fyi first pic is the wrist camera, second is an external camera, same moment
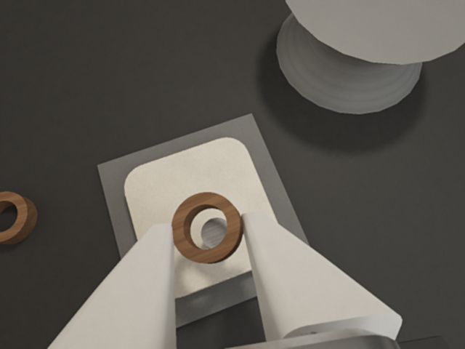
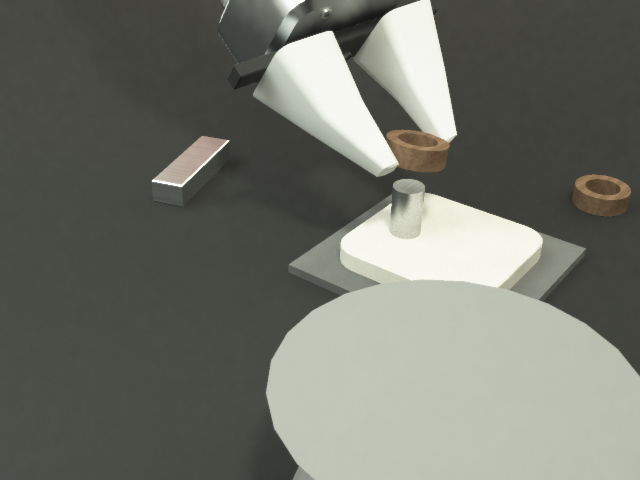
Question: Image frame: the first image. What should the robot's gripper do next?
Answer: Swing the grasped collar's upper end 9.5° to the right and 2.3° toward the top of the picture, pivoting on its lower end. Move the grasped collar 1.6 mm to the right. Then push it straight on.
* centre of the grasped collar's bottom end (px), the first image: (210, 229)
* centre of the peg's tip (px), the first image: (216, 233)
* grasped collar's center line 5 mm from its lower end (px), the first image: (207, 227)
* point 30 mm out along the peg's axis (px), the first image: (211, 219)
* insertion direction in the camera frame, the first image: [0.01, 0.32, 0.95]
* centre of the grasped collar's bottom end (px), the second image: (413, 161)
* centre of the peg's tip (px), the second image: (409, 186)
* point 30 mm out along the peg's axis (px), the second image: (414, 118)
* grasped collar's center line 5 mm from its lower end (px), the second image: (416, 149)
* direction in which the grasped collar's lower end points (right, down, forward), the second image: [-0.14, 0.90, 0.41]
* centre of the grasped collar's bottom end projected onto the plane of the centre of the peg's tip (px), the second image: (411, 185)
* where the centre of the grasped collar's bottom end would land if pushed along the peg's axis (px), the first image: (212, 233)

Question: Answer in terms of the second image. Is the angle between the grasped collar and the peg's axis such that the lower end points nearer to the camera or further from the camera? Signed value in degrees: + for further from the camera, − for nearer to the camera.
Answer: -7.9

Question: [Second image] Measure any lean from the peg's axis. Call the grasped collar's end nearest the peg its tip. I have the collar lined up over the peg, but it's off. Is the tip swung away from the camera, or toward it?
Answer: Toward the camera.

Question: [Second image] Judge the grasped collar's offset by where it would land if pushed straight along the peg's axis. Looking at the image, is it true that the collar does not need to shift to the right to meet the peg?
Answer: Yes

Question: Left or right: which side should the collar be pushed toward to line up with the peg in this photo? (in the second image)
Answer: left
